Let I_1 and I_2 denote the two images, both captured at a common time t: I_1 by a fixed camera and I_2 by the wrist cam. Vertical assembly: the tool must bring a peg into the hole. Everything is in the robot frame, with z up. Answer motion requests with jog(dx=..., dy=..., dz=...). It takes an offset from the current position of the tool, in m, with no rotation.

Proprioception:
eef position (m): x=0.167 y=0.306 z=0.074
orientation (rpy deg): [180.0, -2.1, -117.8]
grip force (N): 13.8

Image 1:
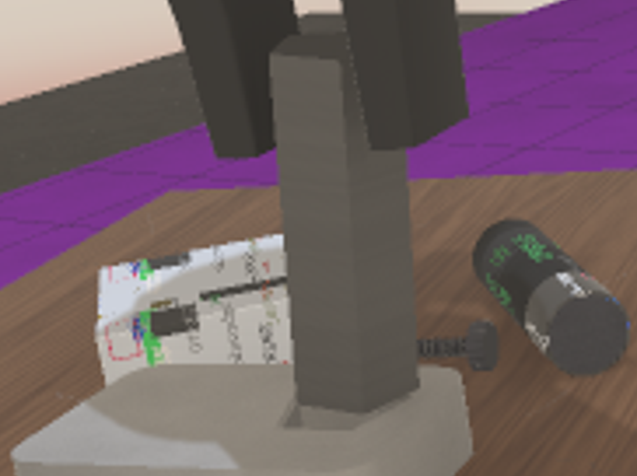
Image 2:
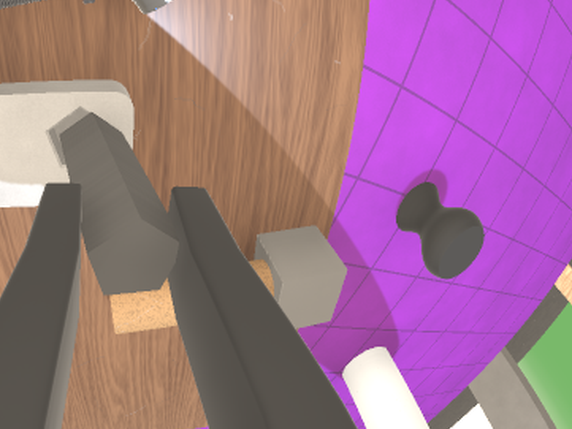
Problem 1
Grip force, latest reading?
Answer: 13.8 N
